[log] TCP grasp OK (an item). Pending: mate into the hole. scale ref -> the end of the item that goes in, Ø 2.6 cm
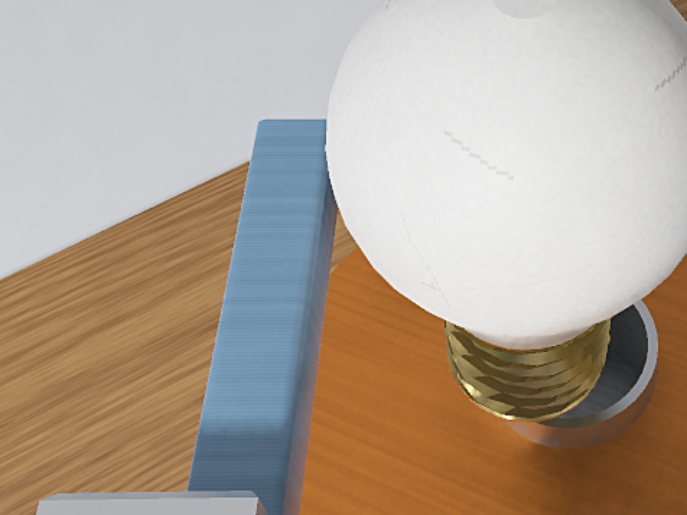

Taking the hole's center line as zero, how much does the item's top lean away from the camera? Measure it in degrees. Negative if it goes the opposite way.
-1
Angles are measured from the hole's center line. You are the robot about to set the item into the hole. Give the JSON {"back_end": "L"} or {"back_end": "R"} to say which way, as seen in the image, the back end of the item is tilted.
{"back_end": "R"}
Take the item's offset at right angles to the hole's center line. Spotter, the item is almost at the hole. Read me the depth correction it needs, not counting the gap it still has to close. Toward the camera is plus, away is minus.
-4.3 mm
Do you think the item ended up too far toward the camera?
Yes
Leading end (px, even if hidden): [527, 352]
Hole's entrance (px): [568, 343]
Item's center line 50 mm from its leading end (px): [525, 165]
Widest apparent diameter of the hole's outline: 159 px
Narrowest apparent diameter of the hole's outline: 142 px
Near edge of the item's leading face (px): [535, 419]
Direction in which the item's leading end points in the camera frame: [-0.01, 0.60, 0.80]
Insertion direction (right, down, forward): [0.06, 0.60, 0.80]
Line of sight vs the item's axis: 27 degrees
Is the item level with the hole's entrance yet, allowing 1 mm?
No
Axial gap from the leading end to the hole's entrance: 7.0 mm
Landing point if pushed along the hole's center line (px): [530, 371]
